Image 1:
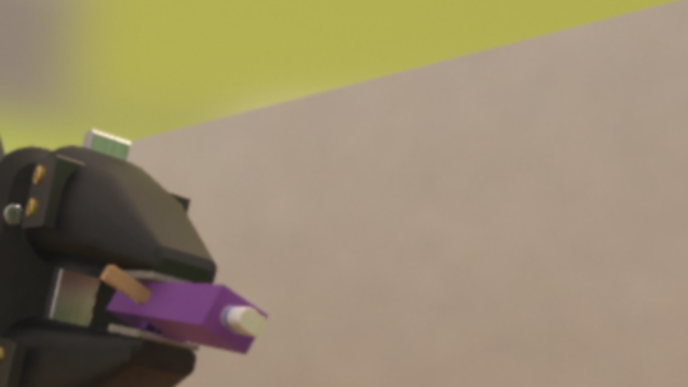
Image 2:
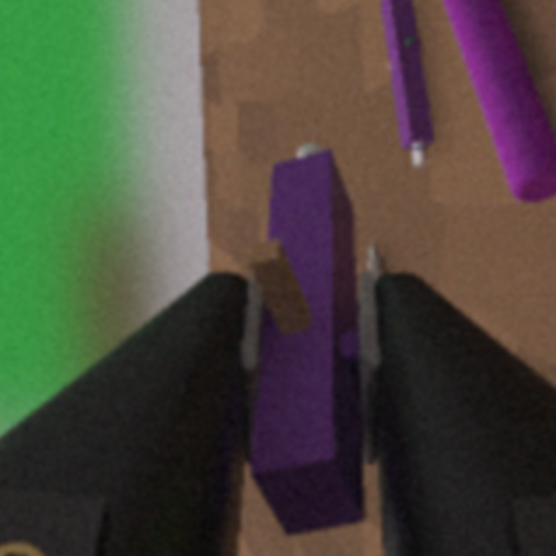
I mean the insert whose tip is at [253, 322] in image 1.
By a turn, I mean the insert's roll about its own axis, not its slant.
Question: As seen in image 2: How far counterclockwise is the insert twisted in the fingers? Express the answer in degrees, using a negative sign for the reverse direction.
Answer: 18
